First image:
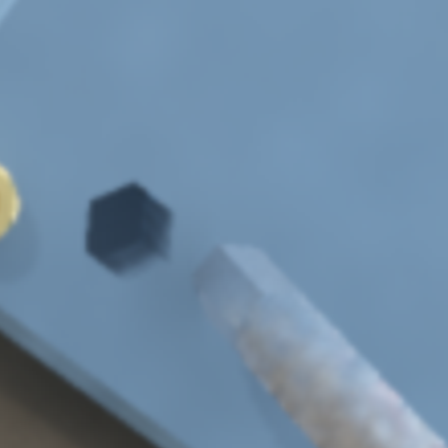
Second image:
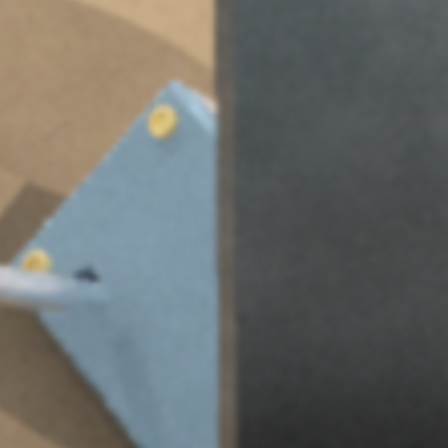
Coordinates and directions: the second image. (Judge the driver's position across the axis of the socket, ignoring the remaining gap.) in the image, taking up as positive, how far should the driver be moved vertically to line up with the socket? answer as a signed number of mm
+1.3 mm
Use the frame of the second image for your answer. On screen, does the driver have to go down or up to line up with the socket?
Up
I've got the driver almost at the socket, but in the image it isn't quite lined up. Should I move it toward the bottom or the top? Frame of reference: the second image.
top
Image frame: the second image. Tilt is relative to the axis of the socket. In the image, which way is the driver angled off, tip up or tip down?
Tip up
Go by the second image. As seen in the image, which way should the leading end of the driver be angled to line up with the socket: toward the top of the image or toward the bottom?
bottom
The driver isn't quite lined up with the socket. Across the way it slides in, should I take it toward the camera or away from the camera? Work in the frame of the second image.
away
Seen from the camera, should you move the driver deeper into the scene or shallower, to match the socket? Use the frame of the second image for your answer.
Deeper
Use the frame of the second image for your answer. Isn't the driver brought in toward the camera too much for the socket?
Yes
